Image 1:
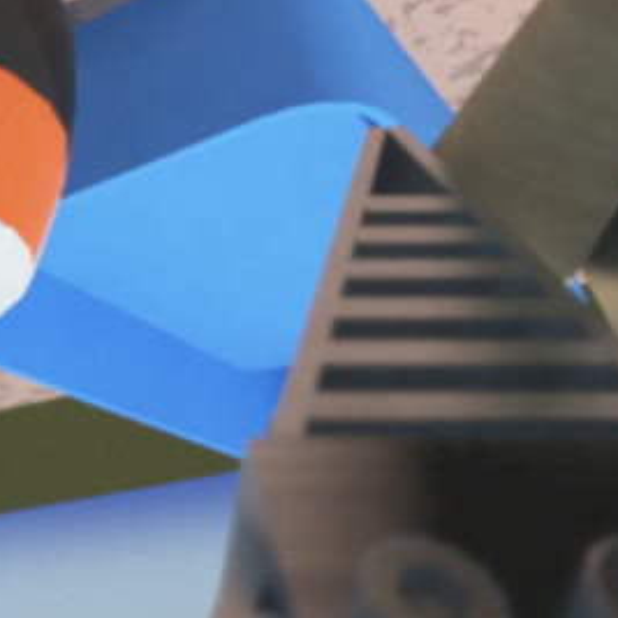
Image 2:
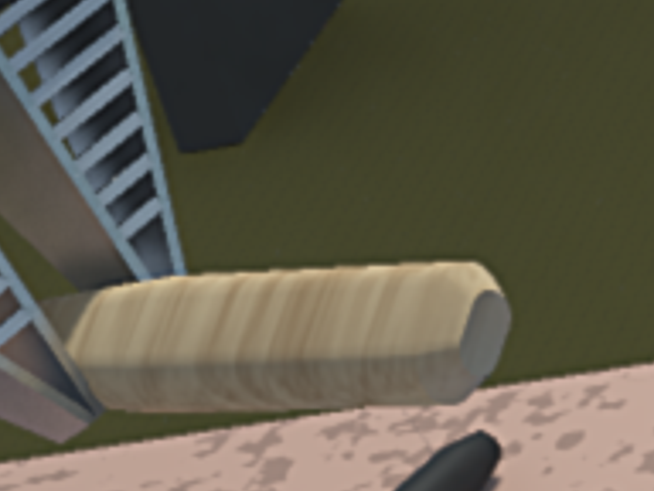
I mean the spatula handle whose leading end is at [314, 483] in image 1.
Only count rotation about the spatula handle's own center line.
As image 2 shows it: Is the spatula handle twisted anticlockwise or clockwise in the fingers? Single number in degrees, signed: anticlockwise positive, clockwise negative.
+30
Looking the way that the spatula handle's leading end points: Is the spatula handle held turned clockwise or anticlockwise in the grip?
Clockwise
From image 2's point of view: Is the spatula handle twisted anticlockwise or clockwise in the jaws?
Anticlockwise
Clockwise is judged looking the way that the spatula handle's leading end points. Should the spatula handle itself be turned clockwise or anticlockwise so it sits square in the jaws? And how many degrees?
30 degrees anticlockwise
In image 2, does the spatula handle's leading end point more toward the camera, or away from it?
Toward
